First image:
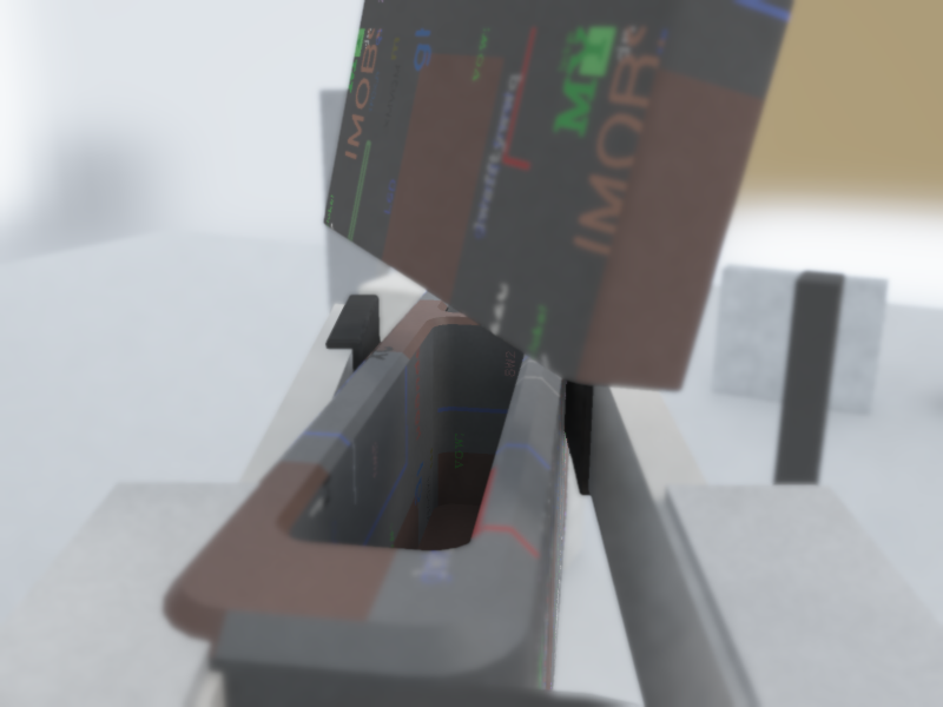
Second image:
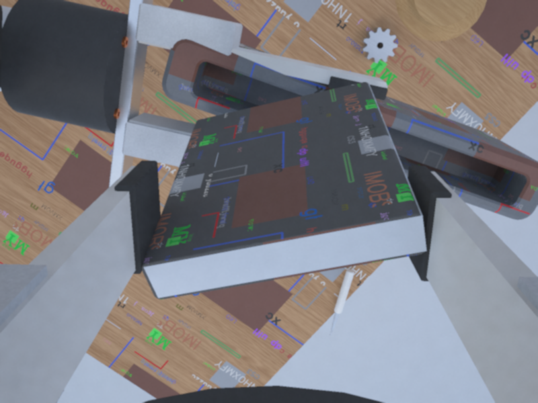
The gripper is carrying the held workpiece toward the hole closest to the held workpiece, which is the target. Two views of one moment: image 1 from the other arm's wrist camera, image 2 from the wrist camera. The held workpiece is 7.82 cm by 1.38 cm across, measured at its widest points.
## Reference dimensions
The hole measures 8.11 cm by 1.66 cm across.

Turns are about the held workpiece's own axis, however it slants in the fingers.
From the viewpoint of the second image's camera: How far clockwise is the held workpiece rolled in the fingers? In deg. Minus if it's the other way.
-14
